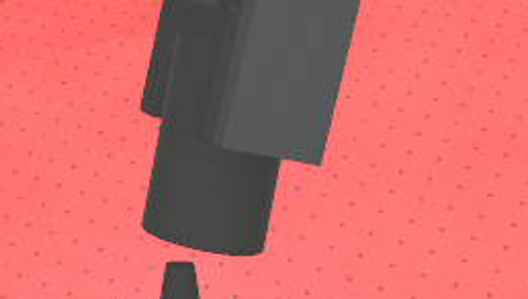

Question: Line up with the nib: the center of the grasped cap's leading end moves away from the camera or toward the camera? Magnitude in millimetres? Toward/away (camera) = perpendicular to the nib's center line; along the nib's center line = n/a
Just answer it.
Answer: toward, 5.8 mm
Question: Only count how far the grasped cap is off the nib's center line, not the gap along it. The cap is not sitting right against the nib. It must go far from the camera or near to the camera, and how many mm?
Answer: Near to the camera, by 5.8 mm.
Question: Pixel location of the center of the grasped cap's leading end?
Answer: (201, 238)
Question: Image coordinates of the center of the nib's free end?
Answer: (179, 264)
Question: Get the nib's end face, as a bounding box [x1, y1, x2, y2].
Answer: [165, 260, 194, 267]
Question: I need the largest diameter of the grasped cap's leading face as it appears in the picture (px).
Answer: 125 px
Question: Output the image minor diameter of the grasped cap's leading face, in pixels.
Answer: 24 px
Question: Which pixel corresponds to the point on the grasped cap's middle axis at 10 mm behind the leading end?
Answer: (214, 170)
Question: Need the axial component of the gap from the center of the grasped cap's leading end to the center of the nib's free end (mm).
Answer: 2.4 mm
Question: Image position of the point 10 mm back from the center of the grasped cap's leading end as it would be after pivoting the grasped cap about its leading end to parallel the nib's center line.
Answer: (201, 169)
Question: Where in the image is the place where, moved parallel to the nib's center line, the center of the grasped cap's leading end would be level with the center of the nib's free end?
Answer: (201, 255)
